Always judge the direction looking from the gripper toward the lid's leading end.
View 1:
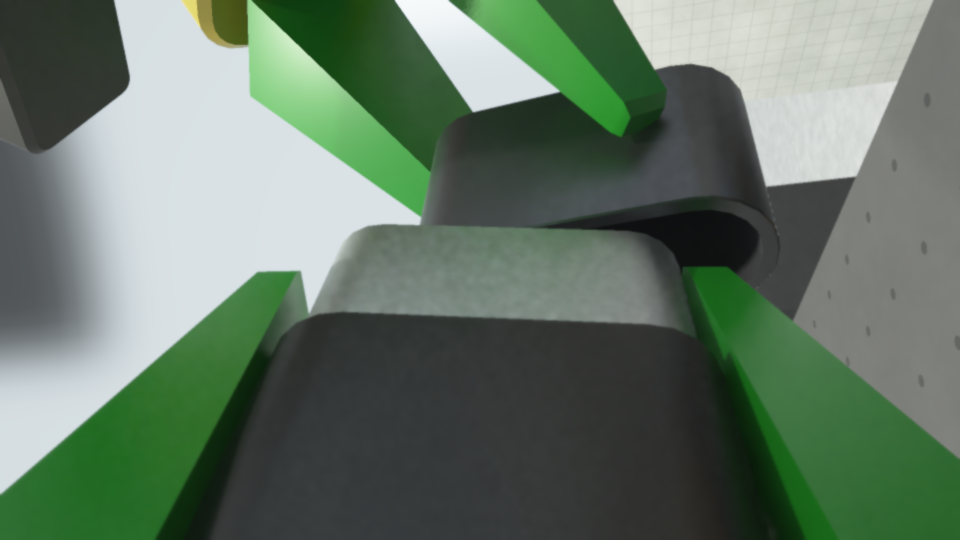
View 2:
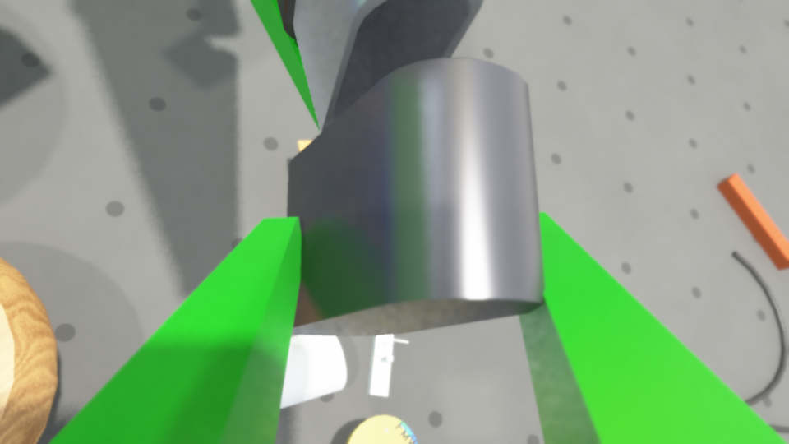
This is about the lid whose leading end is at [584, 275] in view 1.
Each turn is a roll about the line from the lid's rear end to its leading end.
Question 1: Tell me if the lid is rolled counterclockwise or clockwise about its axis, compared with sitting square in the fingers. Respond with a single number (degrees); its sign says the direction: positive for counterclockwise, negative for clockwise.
-32
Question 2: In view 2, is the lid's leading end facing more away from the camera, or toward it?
away
